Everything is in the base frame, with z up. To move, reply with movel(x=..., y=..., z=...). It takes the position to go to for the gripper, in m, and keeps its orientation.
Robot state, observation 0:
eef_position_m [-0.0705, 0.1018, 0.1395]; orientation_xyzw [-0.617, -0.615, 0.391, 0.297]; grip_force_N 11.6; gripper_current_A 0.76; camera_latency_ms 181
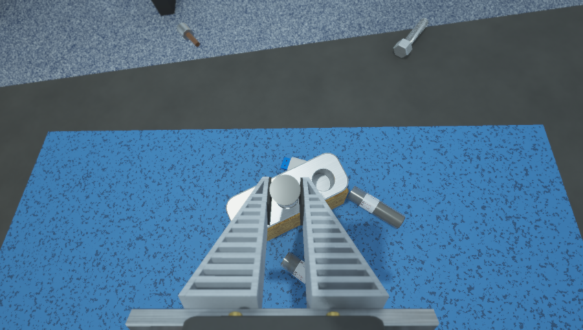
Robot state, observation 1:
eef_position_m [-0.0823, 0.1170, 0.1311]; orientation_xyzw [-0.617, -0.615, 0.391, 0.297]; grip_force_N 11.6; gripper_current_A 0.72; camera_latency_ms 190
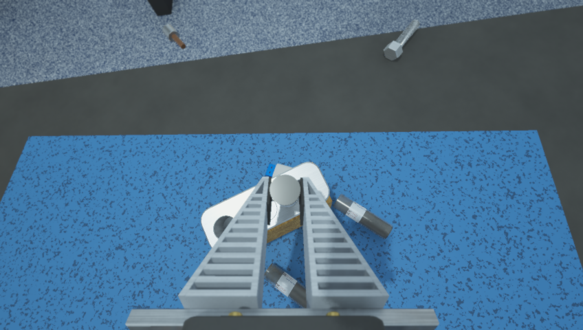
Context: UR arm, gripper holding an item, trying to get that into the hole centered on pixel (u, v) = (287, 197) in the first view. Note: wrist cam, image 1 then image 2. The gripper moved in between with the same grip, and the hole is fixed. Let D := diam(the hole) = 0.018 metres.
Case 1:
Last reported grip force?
11.6 N
